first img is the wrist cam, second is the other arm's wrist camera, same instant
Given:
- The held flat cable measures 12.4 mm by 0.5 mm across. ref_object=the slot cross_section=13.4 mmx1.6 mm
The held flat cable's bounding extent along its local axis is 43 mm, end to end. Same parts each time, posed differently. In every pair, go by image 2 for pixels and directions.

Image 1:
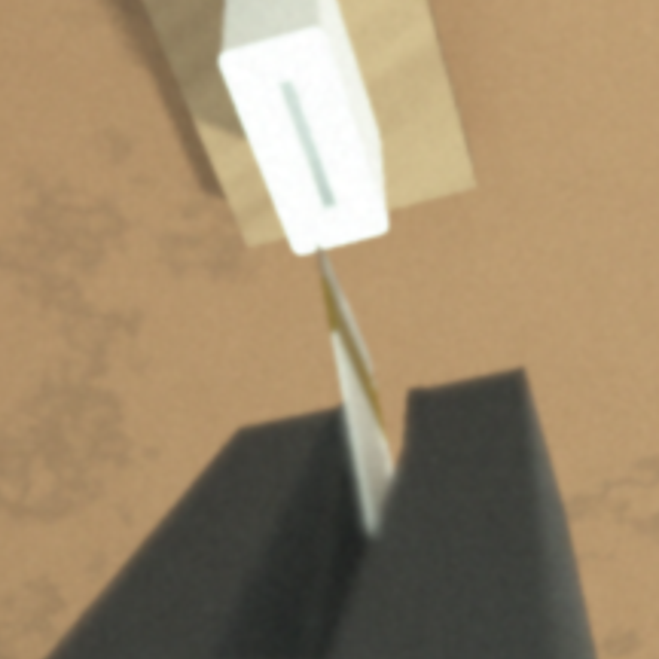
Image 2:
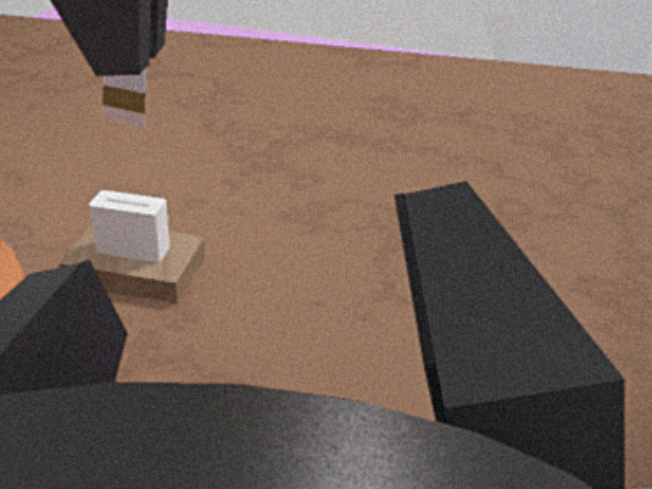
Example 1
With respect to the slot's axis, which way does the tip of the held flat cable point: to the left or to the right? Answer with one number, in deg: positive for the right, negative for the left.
-7.3

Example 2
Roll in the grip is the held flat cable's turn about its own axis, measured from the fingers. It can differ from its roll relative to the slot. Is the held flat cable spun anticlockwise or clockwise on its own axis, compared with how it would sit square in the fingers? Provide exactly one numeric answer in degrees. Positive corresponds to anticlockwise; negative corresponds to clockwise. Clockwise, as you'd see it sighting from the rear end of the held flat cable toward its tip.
-1.0

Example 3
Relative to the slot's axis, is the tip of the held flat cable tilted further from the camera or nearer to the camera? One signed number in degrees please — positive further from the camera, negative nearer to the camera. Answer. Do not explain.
-1.5
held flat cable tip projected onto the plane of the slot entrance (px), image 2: [131, 198]
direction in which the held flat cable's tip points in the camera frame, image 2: [-0.13, 0.83, 0.54]
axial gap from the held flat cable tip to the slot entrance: 24.4 mm

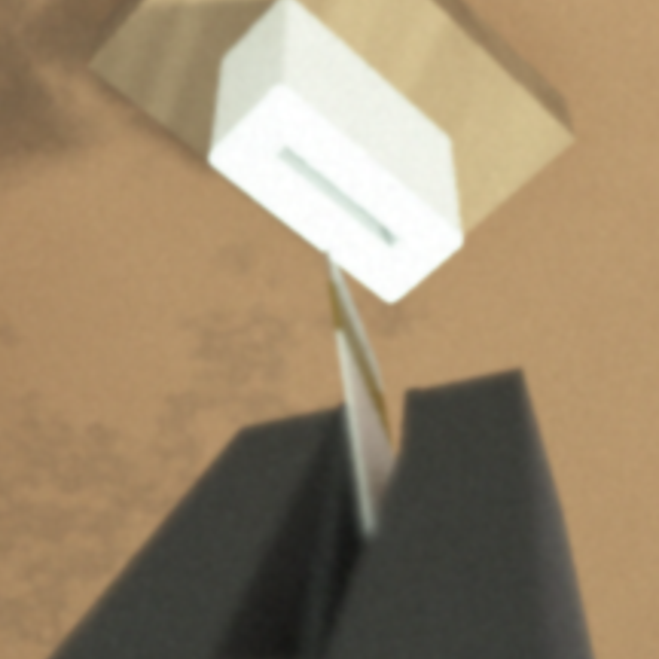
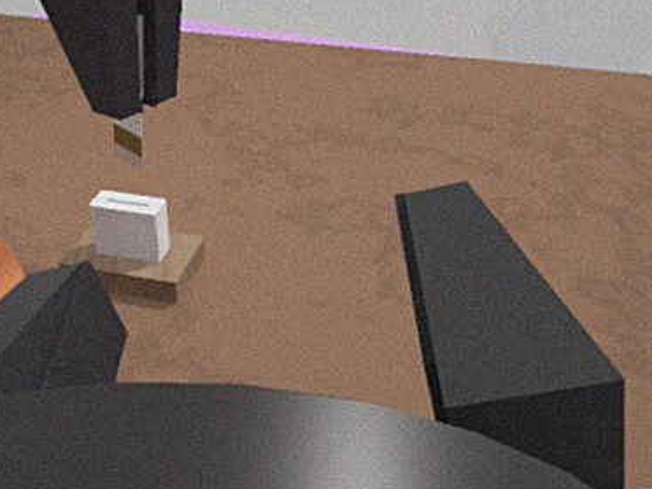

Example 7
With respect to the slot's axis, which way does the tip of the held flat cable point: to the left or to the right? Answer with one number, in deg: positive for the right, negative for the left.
-5.5

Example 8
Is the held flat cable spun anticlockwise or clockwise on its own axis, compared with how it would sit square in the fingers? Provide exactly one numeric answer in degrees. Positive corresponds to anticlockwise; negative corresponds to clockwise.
-0.5

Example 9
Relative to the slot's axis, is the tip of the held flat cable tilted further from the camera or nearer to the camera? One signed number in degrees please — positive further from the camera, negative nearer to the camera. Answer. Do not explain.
-0.1
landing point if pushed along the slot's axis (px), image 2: [132, 203]
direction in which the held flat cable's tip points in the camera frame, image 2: [-0.10, 0.82, 0.57]
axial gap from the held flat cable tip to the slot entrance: 13.7 mm

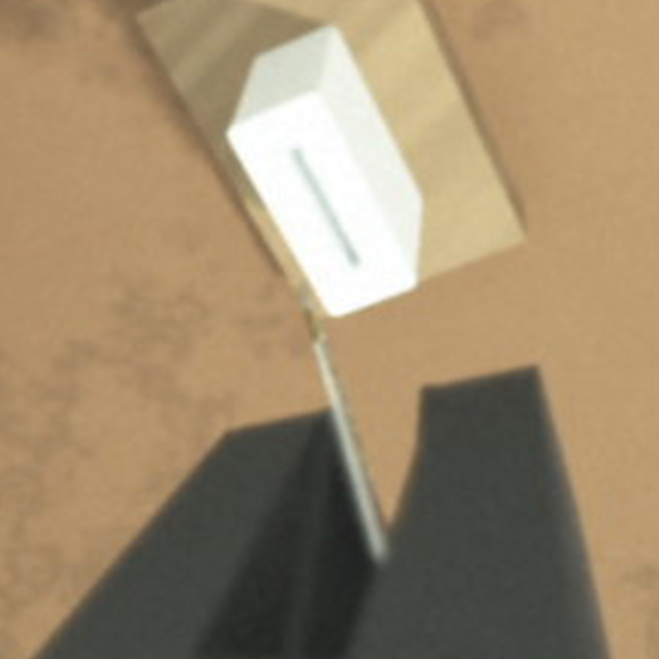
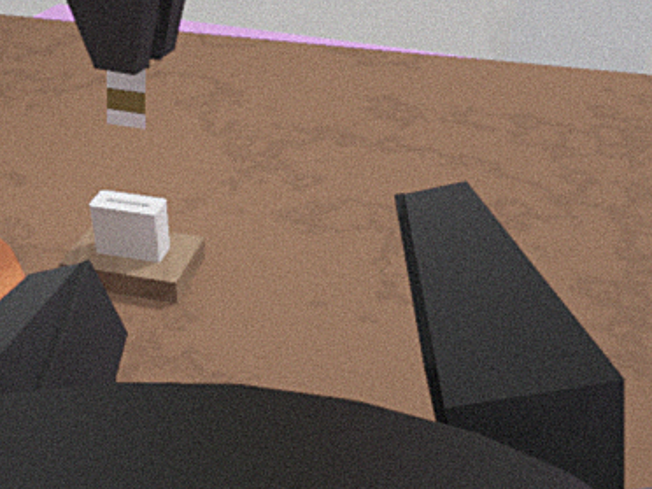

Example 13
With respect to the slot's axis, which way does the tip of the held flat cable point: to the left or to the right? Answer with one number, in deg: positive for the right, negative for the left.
-6.3

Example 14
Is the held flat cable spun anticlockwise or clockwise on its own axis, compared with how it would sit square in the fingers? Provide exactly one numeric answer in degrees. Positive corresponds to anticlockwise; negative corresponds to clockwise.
0.3

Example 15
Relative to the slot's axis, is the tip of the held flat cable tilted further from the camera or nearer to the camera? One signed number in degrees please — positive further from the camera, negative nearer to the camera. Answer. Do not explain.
-13.5
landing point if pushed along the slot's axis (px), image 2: [133, 199]
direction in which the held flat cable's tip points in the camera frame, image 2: [-0.07, 0.93, 0.37]
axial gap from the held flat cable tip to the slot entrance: 23.8 mm
